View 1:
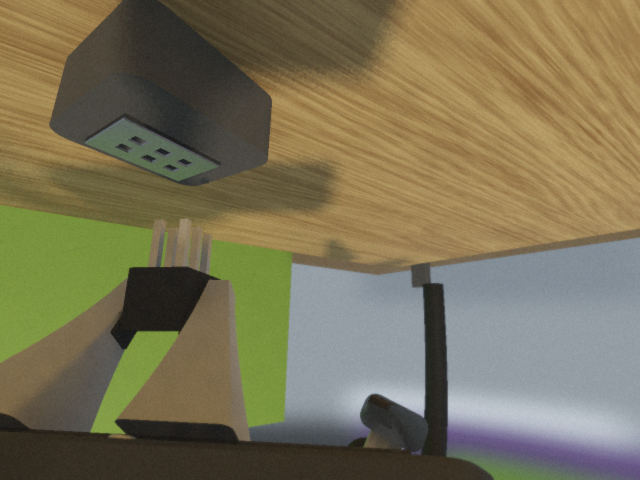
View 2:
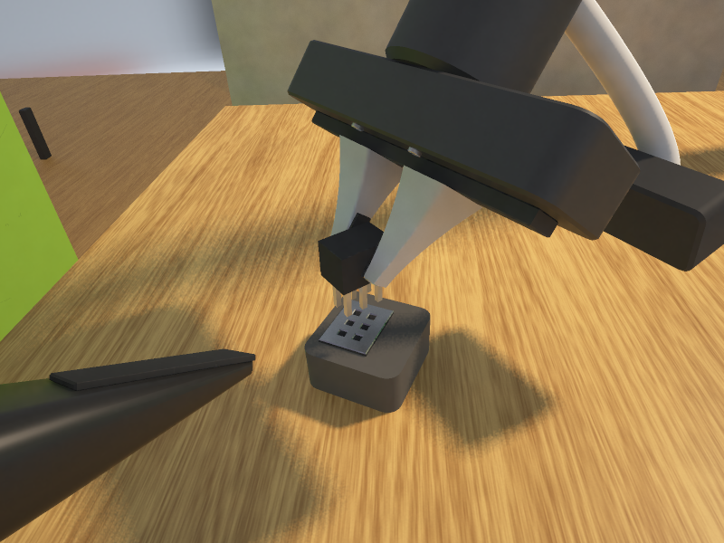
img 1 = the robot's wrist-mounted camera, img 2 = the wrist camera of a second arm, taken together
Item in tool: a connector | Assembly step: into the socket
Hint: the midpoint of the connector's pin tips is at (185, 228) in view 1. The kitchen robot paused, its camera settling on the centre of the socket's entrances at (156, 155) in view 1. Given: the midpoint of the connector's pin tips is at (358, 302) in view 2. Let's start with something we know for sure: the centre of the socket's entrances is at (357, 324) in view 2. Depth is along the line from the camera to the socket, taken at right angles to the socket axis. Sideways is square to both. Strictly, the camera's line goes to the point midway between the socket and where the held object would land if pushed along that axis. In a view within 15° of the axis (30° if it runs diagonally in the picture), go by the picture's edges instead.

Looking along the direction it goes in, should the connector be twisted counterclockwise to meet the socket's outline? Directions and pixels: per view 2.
Yes.

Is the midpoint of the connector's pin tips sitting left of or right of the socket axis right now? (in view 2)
Right

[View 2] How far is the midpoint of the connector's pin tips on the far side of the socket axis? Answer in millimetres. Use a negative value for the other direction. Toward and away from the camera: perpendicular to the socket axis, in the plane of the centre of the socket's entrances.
-12

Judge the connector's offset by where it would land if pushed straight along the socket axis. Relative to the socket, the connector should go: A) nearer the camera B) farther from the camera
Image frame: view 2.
B
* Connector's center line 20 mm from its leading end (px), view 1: (178, 289)
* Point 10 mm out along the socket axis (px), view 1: (151, 183)
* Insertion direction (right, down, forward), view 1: [0.03, -0.97, 0.25]
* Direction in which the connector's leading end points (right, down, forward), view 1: [0.00, -0.97, 0.26]
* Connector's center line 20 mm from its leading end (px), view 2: (356, 264)
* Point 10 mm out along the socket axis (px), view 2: (356, 308)
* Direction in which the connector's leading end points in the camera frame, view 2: [0.02, 0.81, 0.59]
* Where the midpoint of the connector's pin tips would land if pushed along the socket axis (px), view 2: (360, 341)
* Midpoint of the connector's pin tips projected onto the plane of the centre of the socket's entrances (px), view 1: (194, 163)
